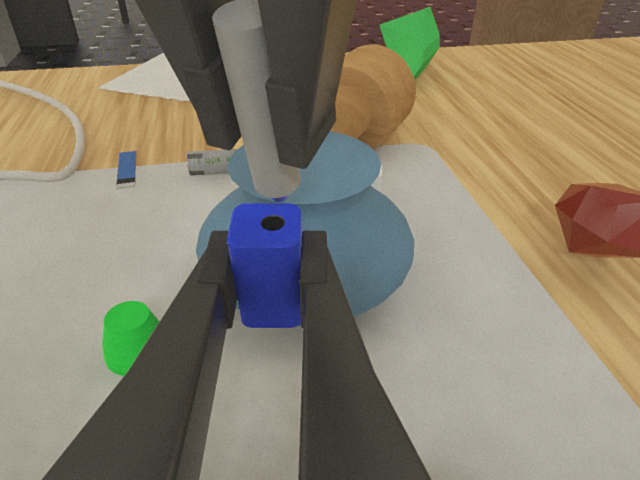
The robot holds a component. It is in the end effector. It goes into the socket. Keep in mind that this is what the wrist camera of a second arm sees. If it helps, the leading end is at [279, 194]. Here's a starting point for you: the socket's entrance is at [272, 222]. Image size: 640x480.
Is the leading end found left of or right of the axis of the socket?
right

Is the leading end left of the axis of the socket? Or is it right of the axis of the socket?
right

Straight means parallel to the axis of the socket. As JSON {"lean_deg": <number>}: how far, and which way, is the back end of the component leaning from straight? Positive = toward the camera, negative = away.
{"lean_deg": 8}

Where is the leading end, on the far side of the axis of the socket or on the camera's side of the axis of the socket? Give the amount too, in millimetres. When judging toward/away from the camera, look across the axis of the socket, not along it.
5.6 mm to the far side

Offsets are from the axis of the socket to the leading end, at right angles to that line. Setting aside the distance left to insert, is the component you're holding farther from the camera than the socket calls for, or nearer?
Farther

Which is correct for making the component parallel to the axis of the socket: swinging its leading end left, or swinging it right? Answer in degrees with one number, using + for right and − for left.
-5

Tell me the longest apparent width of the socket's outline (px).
23

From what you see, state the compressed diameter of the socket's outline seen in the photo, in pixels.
15

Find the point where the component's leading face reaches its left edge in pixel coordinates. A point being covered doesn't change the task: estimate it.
[269, 196]

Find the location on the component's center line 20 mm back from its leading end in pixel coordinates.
[268, 135]

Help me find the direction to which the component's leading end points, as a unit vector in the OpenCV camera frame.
[0.07, 0.62, 0.78]

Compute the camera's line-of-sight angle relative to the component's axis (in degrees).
44

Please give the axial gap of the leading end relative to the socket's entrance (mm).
4.6

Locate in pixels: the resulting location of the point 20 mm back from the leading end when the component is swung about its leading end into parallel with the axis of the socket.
[275, 127]

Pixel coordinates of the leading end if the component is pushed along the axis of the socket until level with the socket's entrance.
[280, 208]

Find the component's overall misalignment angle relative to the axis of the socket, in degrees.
10
